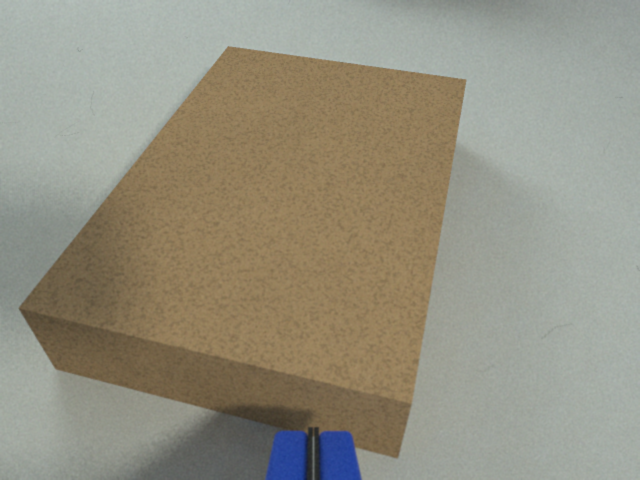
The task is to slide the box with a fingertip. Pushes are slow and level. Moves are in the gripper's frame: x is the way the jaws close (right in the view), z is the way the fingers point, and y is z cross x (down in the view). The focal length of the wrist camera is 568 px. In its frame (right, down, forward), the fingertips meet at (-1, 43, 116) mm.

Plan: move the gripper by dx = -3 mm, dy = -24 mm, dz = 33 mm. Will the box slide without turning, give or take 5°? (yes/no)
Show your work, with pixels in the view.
The push goes from (313, 450) to (303, 295).
In the view, it goes mostly up.
The center of mass is at (292, 202). Projected to the push's height, it's at (291, 181).
The push's line passes through the center of mass.
Pushing up, through the center of mass, slides it with almost no turn.
Answer: yes

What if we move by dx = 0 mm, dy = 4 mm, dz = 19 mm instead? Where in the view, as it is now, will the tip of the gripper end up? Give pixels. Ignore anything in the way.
(313, 423)

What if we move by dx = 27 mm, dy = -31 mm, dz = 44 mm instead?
(414, 259)
